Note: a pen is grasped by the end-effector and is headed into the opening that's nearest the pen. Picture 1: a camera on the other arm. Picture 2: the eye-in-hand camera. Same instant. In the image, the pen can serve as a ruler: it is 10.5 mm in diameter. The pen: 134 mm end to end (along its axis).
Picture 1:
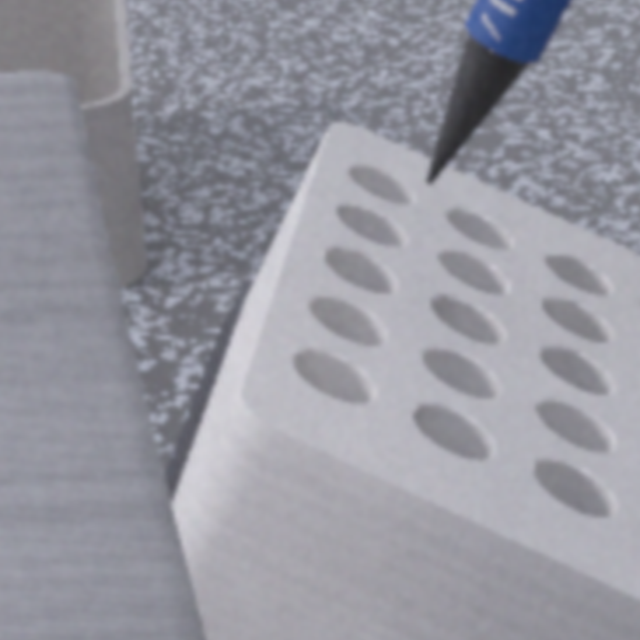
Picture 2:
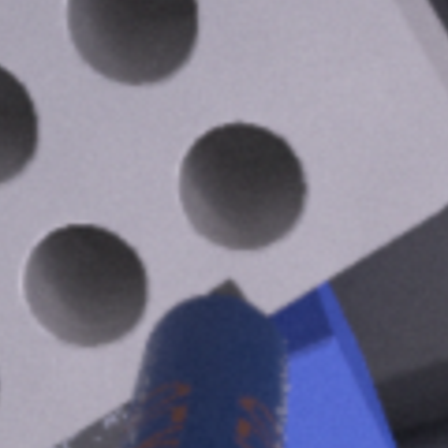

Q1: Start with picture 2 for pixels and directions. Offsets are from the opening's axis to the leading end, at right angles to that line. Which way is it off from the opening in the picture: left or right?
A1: Right
